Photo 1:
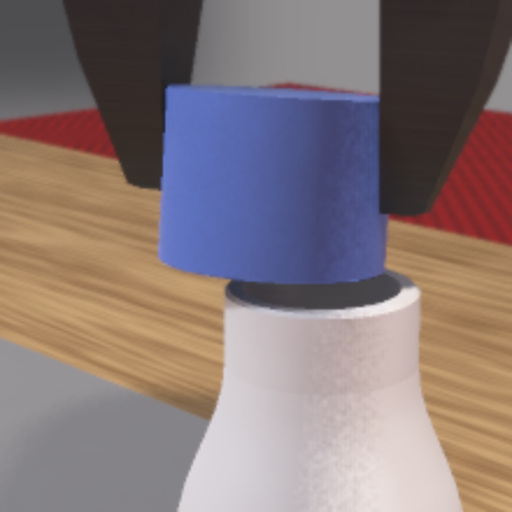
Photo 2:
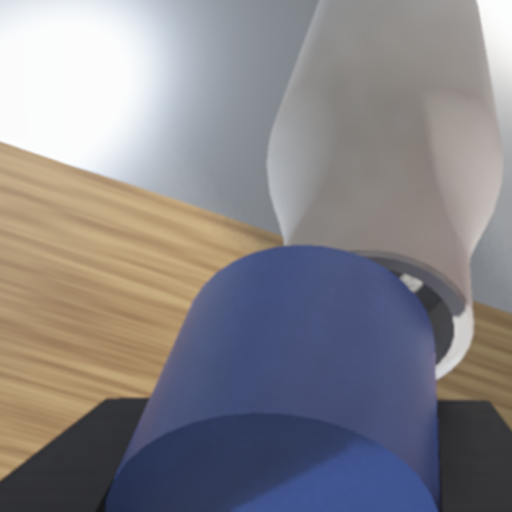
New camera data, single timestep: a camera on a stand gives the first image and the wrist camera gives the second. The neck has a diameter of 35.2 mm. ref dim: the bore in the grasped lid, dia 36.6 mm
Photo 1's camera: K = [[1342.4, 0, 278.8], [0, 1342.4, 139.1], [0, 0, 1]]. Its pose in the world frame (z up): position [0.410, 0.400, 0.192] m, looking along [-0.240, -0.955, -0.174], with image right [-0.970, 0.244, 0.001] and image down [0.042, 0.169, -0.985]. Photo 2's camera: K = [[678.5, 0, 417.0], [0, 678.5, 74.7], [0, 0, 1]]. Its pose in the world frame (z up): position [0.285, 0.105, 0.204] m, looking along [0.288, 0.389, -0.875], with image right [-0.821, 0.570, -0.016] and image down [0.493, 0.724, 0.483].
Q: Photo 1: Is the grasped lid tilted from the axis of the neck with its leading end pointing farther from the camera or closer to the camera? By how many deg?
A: 6 degrees closer
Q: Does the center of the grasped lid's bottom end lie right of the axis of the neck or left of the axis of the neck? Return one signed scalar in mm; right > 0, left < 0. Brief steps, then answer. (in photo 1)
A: Leading end at (271, 262), neck at (321, 285)
Gap along the axis ≈ 3.3 mm
Pushed straight on, it lands at (271, 280)
Its miss has a component of 50.3 px left
Scale that way ≈ 5.53 px/mm
Offset = 50.3 / 5.53 = 9.1 mm
Answer: -9.1
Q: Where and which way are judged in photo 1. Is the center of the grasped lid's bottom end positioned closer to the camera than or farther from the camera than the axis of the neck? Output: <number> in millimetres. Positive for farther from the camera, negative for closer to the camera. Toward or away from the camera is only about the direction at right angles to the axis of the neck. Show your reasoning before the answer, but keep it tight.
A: Photo 1: leading end at (271, 262), neck at (321, 285)
Photo 2: leading end at (310, 346), neck at (369, 330)
Let g be the gap along the axis, d the offset away from photo 1's camera, and s the offset to the right in photo 1
s ≈ -9.1 mm
In photo 1 it looks 4.0 mm out along the axis: 0.96 g + 0.28 d + 0.01 s = 4.0
In photo 2 it looks 3.3 mm out along the axis: 0.76 g - 0.58 d - 0.28 s = 3.3
Solving: g = 3.4 mm, d = 3.1 mm
Answer: +3.1
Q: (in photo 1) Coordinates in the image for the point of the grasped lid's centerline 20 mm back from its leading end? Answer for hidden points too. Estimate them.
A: (278, 153)
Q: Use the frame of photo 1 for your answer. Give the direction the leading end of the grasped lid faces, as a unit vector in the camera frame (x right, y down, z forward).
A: [-0.06, 1.00, 0.07]
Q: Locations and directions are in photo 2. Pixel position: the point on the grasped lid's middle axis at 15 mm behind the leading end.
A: (295, 424)
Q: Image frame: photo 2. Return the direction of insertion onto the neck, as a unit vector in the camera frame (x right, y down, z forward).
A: [0.02, -0.48, 0.88]
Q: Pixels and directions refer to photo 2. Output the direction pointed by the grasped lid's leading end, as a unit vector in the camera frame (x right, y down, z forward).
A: [0.00, -0.38, 0.92]
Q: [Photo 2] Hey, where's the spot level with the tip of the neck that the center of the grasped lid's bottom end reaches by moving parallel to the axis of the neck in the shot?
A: (313, 330)
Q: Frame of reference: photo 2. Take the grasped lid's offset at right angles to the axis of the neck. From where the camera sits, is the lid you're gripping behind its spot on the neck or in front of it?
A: Behind
